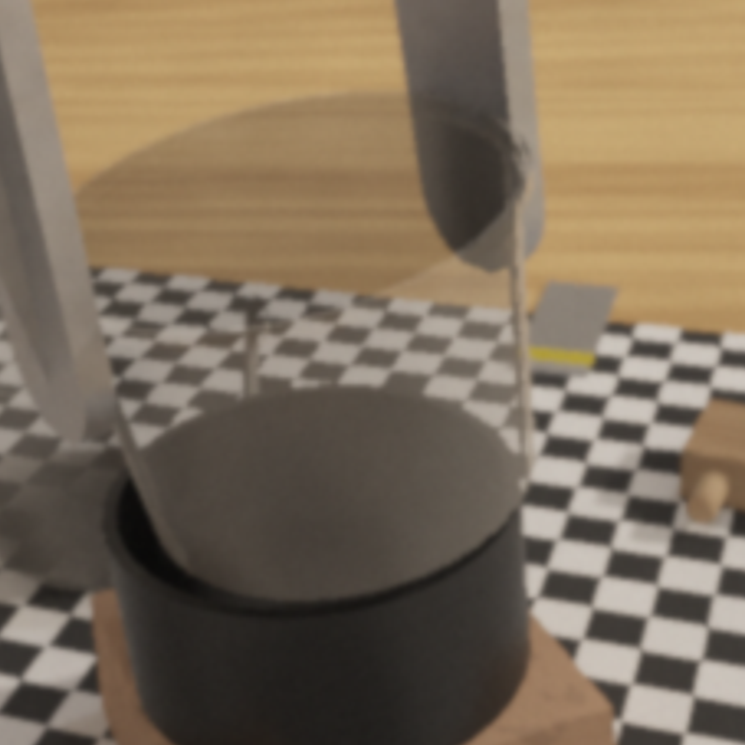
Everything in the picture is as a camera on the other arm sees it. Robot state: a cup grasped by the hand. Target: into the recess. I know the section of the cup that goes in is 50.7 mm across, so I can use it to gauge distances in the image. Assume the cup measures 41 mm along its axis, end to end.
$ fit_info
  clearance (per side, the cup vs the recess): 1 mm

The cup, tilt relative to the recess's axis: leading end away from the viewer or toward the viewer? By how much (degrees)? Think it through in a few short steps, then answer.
If it were straight, the cup would be seen about 57° from end-on
It's seen about 55° from end-on
Its rear end leans 57 - 55 = 2° toward the viewer, so its leading end points away from the viewer
So: Away, 2°
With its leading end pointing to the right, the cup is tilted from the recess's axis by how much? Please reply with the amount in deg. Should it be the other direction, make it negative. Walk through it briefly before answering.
Leading end at (340, 473)
30 mm back along its center line: (294, 278)
If it were straight, that would be at (314, 269)
The difference has a component of 21.3 px to the left
At about 8.13 px/mm, that's 21.3 / 8.13 = 2.6 mm
Its rear end leans asin(2.6 / 30) = 5° that way, so its leading end points to the right
So: 5
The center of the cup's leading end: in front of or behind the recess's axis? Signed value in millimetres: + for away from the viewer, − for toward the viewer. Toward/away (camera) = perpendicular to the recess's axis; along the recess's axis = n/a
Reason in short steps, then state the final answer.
Leading end at (340, 473), recess at (308, 488)
Gap along the axis ≈ 3.9 mm
Pushed straight in, it lands at (343, 497)
Its miss has a component of 13.0 px toward the viewer
Scale that way ≈ 4.09 px/mm
Offset = 13.0 / 4.09 = 3.2 mm
So: -3.2
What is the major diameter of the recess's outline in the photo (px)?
392 px
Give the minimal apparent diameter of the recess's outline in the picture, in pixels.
214 px
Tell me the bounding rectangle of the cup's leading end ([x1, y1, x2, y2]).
[155, 367, 533, 599]
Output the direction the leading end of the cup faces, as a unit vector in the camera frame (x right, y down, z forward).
[0.24, 0.83, 0.50]
